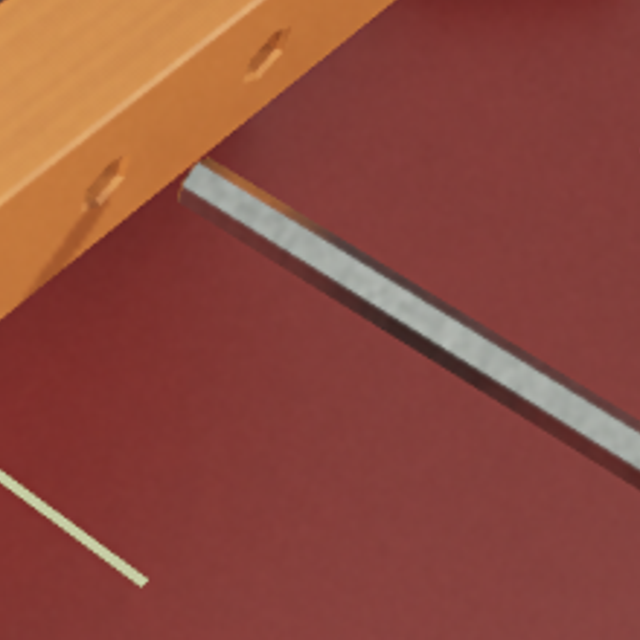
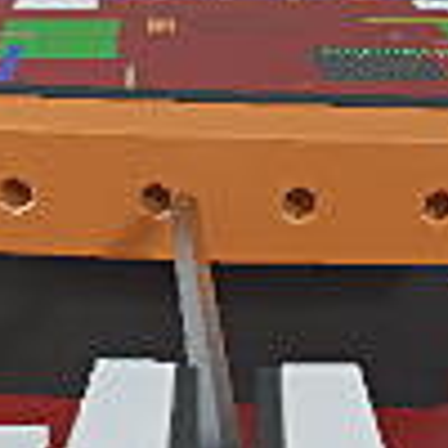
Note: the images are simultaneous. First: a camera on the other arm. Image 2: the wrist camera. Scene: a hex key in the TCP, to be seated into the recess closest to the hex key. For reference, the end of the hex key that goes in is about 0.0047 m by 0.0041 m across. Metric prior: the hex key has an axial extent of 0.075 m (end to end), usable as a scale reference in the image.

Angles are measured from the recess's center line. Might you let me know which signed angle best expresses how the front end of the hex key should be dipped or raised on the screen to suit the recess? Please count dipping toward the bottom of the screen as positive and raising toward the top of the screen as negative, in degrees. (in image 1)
-6.3°
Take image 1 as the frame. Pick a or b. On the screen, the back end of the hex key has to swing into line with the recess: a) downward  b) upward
a
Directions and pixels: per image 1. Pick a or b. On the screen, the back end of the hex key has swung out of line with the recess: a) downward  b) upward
b
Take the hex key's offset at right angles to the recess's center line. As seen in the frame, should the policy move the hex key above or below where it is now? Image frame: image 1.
Below
